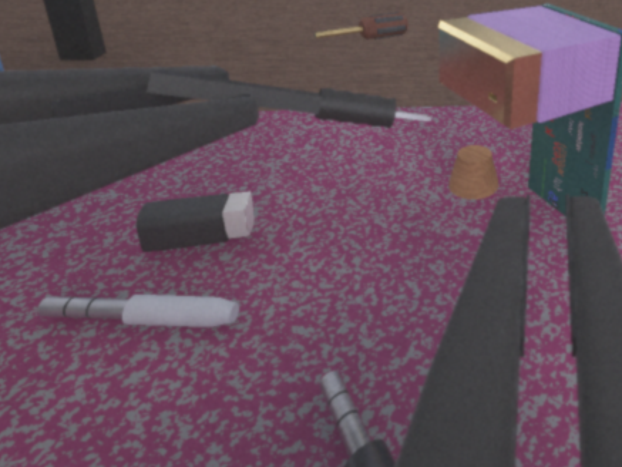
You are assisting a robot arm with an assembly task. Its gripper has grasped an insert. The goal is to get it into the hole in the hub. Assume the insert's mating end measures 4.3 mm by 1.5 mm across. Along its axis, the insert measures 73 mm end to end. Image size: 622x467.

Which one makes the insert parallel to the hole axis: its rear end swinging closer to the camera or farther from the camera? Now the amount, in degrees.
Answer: closer, 7°
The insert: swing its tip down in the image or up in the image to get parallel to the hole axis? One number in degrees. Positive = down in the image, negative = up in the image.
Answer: -22
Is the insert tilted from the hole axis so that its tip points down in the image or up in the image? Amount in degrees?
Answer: down, 22°
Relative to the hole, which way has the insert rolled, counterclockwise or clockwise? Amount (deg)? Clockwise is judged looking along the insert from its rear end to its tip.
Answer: Hard to tell from this view: probably between 18° clockwise and 31° counterclockwise. I'd look again from closer, or from another side.
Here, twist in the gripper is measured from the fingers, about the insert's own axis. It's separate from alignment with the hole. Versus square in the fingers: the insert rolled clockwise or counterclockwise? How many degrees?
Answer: Unclear from this view: somewhere between 24° clockwise and 25° counterclockwise. A closer look or another angle would help.
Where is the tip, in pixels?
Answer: (430, 118)
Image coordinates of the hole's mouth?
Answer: (492, 97)
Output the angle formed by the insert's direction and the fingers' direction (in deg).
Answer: 26°
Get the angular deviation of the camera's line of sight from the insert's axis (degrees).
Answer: 73°
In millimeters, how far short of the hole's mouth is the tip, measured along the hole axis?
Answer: 26 mm
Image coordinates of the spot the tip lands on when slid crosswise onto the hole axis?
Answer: (425, 114)
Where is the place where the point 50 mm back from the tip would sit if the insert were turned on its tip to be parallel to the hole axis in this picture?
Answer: (258, 163)
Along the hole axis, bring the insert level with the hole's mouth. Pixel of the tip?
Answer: (497, 100)
